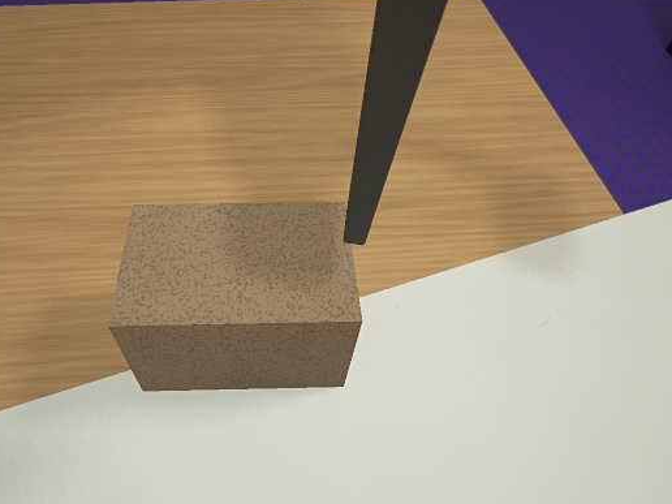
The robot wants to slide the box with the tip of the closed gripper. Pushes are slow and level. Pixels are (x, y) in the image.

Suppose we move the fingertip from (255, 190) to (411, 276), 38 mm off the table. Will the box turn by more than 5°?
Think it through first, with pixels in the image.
In the image, it goes mostly right.
The center of mass is at (241, 298). Projected to the push's height, it's at (240, 285).
The push's line passes above the center of mass.
Pushing right, above the center of mass, turns it clockwise.
Answer: Yes
